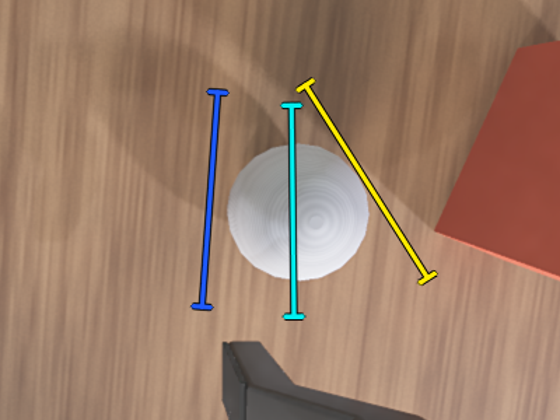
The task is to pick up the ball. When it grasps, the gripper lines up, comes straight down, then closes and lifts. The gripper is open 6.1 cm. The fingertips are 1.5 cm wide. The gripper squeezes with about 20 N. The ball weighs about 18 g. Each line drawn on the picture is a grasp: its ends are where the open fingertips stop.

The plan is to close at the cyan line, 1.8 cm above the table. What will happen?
It's held firmly, and lifts cleanly.
